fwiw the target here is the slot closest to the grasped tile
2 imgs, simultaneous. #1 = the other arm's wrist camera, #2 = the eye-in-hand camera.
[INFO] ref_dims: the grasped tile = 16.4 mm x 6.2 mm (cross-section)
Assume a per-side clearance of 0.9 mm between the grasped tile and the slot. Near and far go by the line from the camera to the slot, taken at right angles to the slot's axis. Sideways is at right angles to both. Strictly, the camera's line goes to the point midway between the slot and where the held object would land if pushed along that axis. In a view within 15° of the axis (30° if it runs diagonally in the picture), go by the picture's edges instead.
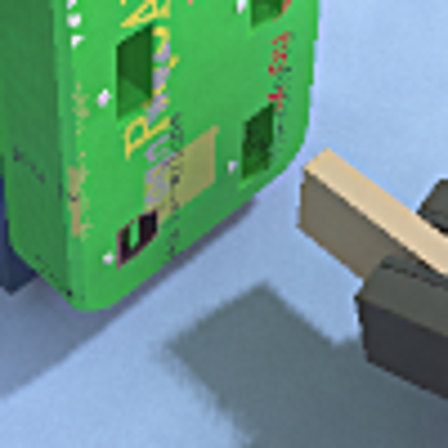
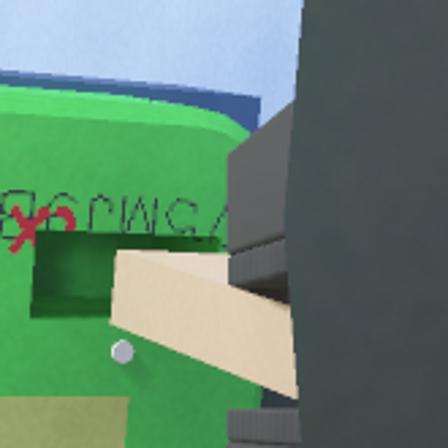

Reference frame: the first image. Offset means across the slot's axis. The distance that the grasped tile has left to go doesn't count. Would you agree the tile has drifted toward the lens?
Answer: No

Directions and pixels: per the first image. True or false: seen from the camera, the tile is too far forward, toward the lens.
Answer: False

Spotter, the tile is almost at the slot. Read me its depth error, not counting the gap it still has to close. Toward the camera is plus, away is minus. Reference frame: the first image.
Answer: -1.5 mm
